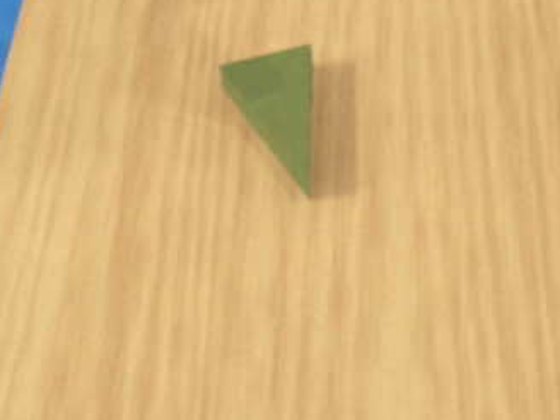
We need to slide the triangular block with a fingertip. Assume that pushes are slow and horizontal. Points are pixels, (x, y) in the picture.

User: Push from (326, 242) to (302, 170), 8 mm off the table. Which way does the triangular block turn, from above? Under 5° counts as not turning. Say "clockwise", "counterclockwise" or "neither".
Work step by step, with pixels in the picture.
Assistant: In the picture, it goes mostly up.
The center of mass is at (279, 104).
The push's line passes through the center of mass.
Pushing up, through the center of mass, slides it with almost no turn.
Answer: neither
